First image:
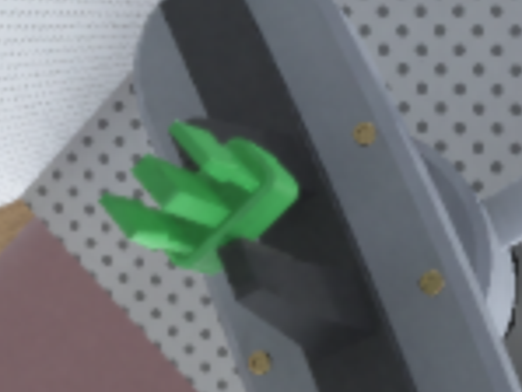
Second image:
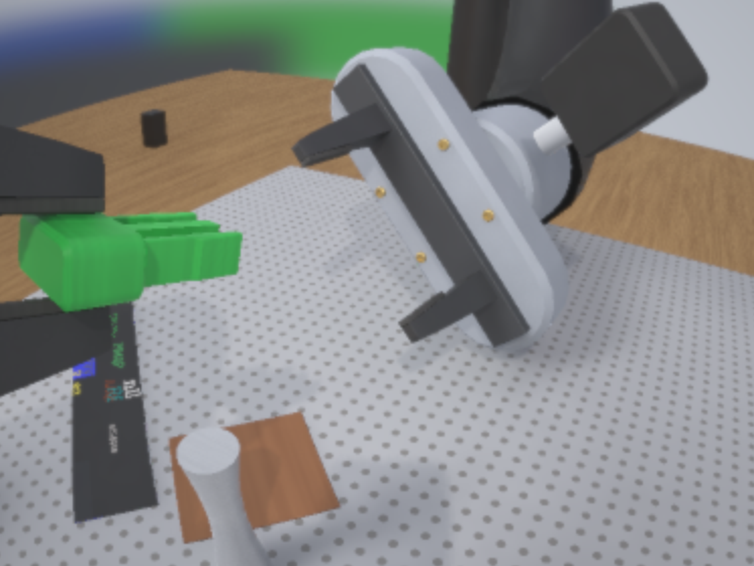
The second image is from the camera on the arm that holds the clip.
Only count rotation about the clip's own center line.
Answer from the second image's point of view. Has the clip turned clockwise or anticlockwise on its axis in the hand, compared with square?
Clockwise
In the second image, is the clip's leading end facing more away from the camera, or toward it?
Away
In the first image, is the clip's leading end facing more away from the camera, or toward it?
Toward
